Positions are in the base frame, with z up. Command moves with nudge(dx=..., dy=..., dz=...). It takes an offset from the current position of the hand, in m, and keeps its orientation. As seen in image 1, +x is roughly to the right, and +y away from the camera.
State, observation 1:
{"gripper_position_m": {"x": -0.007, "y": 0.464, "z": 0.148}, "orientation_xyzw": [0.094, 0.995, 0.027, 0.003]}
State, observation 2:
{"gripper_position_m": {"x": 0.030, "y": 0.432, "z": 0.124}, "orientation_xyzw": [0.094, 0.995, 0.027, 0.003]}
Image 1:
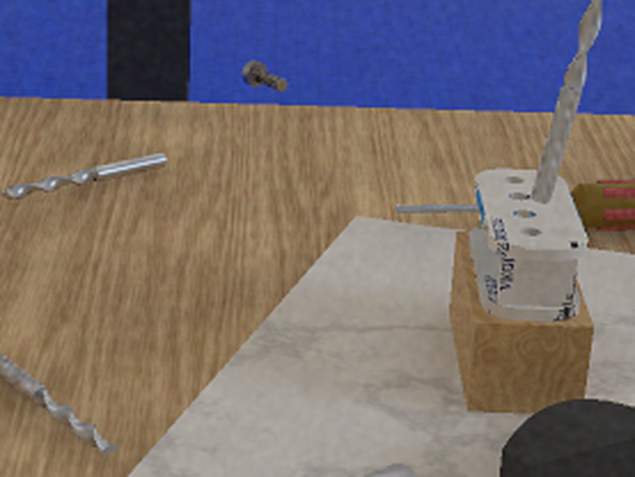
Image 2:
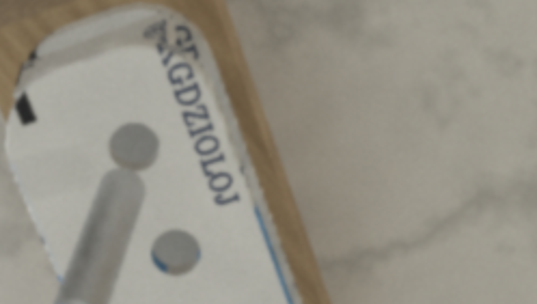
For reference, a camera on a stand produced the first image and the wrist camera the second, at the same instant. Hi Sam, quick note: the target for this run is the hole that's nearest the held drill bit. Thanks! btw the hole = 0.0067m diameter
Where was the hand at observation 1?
{"x": -0.007, "y": 0.464, "z": 0.148}
